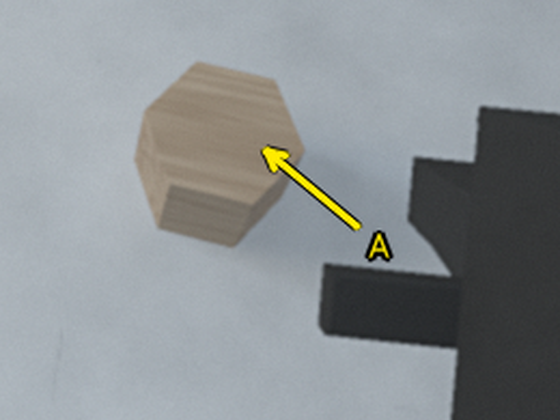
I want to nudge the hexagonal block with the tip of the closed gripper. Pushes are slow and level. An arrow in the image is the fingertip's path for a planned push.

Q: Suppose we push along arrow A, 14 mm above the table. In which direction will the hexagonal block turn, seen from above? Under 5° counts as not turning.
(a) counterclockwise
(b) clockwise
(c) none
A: a
